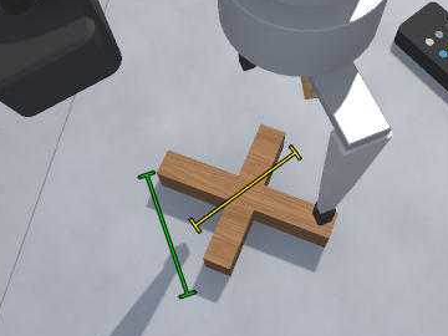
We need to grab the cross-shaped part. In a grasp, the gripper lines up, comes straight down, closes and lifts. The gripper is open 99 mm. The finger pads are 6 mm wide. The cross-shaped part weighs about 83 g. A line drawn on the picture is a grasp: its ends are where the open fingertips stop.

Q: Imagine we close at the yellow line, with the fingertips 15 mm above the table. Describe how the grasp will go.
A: It's held firmly, and lifts cleanly.
